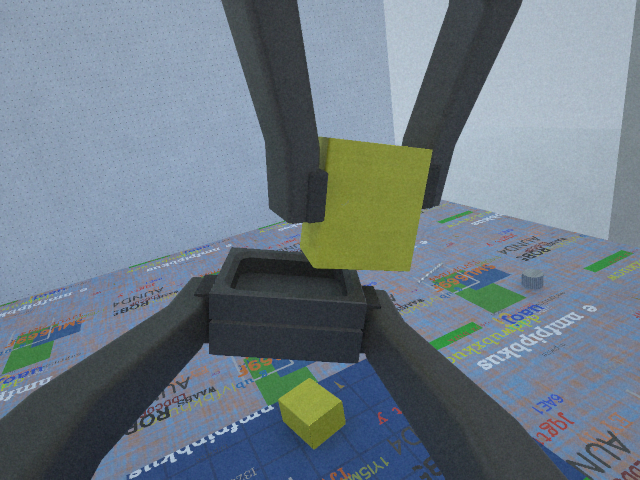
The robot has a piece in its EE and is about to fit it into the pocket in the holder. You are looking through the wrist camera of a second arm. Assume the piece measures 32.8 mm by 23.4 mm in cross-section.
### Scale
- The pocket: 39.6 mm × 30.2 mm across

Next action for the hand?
Tilt the piece's rear end 5 degrees to the near side, pivoting on its leading end. Roll it 11 degrees clockwise, as seen from its rear end. Move the piece 21 mm left and 4 mm to the far side. Then push it straight in.
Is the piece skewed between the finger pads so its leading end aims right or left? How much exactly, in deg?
Left, 6 degrees
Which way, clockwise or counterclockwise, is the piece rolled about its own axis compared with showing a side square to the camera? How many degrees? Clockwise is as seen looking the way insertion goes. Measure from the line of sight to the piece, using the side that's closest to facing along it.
Counterclockwise, 21 degrees
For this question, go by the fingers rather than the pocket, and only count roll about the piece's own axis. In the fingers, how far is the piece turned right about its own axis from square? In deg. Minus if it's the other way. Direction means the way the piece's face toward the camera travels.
-16
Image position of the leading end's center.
(352, 258)
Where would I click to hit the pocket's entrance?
(290, 271)
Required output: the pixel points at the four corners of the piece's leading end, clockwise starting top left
(299, 246), (383, 250), (411, 271), (313, 268)
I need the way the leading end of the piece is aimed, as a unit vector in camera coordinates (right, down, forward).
[-0.11, 0.96, 0.26]
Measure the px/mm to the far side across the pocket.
1.2
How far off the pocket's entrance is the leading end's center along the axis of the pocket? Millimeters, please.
9 mm
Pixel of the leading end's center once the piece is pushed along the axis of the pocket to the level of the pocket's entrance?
(349, 282)
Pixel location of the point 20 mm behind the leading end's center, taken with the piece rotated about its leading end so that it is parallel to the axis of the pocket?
(359, 201)
